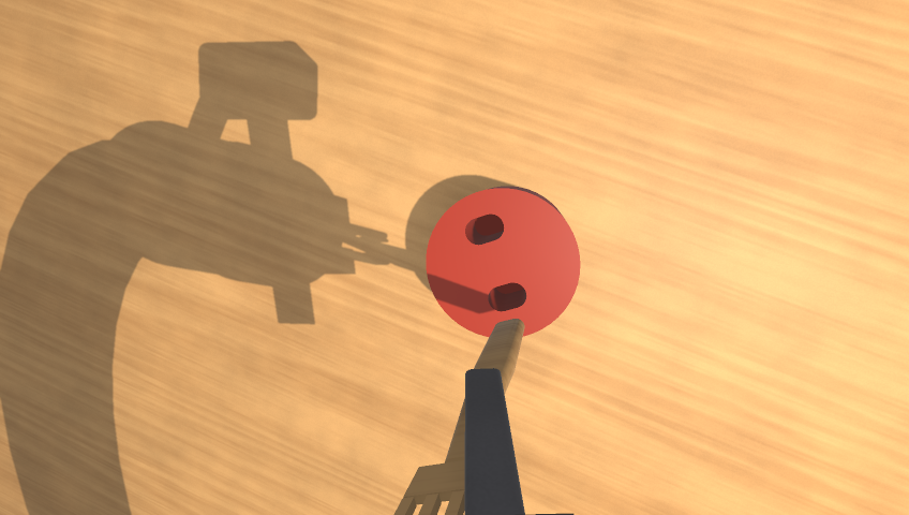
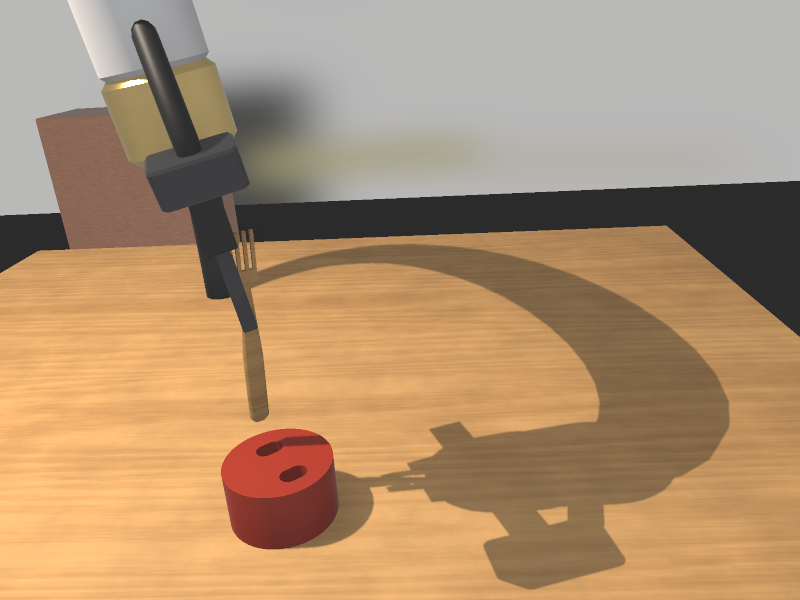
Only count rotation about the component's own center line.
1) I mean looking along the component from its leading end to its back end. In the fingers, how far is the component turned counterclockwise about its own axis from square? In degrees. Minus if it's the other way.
-15
